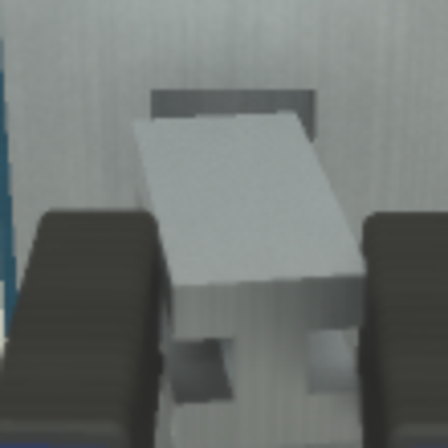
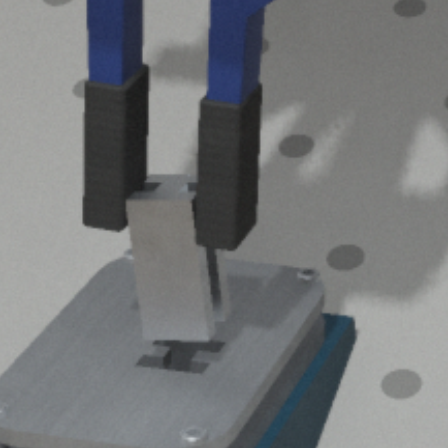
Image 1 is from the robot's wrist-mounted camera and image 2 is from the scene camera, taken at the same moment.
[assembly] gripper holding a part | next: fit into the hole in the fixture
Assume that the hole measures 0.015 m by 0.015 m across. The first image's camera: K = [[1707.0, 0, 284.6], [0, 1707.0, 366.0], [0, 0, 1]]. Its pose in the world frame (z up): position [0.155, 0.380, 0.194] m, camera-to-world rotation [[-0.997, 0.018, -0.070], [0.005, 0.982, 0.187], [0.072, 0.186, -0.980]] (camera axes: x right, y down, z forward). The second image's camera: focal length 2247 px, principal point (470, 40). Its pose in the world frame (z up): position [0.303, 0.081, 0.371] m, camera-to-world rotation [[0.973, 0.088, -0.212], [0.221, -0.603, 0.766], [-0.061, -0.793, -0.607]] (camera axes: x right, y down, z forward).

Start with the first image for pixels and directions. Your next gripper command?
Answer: Swing the part's back end 5.6° left, pivoting on its tip. Move the part 2 mm right and 1 mm farther from the camera. Then push it straight in.
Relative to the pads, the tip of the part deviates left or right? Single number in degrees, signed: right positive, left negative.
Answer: -9.2
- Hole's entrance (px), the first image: (233, 166)
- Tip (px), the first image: (214, 191)
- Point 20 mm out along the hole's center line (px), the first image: (244, 261)
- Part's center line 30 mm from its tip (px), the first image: (269, 359)
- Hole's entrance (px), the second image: (180, 353)
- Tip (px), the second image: (187, 326)
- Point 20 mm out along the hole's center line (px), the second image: (178, 267)
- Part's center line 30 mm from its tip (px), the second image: (170, 191)
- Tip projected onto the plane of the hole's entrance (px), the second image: (188, 356)
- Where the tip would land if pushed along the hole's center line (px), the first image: (212, 160)
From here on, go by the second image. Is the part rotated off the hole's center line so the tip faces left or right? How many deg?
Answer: Right, 5.1°
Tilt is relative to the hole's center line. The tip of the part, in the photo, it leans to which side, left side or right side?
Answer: right
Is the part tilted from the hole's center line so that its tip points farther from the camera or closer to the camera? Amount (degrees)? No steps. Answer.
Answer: Closer, 2.8°
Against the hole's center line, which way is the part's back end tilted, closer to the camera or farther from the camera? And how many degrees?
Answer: Farther, 2.8°
